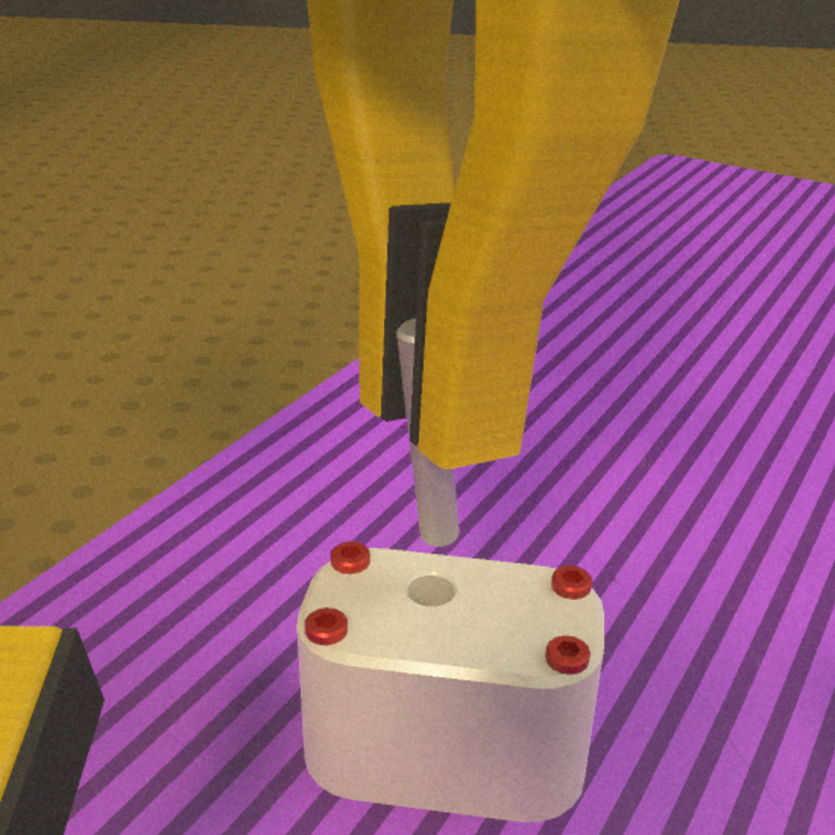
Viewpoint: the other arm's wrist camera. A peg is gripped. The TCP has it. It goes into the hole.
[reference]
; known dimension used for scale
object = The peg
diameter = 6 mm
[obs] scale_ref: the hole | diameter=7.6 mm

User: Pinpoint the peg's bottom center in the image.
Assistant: (440, 535)
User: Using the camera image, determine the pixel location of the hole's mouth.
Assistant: (431, 588)
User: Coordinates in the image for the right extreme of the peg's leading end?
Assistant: (455, 535)
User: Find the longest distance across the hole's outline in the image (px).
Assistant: 48
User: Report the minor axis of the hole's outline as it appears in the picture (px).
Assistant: 31
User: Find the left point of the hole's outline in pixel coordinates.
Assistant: (407, 588)
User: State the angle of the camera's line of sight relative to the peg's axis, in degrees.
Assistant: 48
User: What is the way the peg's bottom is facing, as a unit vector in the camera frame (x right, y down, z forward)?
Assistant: [0.06, 0.80, 0.59]
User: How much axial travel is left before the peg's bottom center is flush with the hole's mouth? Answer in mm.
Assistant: 10 mm
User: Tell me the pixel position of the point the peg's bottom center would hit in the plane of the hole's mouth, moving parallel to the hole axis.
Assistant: (438, 586)
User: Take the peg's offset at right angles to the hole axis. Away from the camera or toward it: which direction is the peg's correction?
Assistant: Toward the camera.
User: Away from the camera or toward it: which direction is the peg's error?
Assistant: Away from the camera.
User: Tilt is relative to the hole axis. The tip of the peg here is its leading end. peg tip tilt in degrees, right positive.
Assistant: 6
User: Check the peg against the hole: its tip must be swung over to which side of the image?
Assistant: Left
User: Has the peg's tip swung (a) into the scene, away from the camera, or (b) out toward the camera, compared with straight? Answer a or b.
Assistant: a
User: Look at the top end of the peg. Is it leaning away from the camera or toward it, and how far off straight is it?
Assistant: Toward the camera, 5 degrees
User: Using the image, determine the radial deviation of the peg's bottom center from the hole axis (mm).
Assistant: 1
